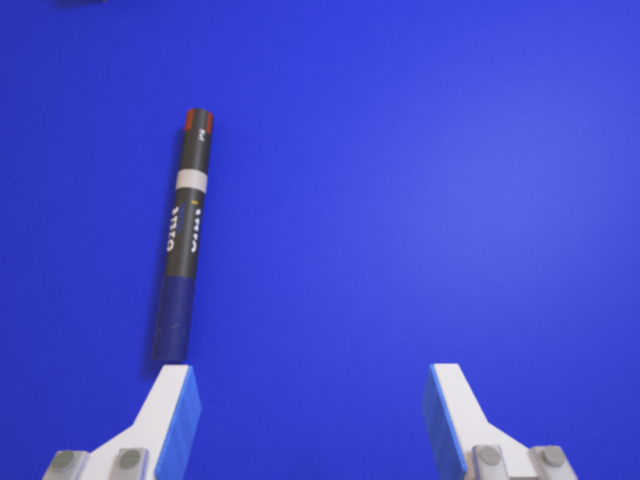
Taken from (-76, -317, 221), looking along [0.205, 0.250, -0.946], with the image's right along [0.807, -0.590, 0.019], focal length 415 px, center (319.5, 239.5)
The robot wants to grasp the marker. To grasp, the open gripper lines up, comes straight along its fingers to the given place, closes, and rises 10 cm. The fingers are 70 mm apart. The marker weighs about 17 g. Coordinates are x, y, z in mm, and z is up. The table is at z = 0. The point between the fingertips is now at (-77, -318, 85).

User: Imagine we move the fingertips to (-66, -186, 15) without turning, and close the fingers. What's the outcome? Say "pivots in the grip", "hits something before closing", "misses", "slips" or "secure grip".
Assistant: secure grip

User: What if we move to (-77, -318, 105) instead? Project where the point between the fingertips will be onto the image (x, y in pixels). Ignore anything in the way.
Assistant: (312, 388)

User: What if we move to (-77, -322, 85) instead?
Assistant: (319, 397)

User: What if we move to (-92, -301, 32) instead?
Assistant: (261, 371)

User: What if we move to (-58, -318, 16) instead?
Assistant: (343, 359)
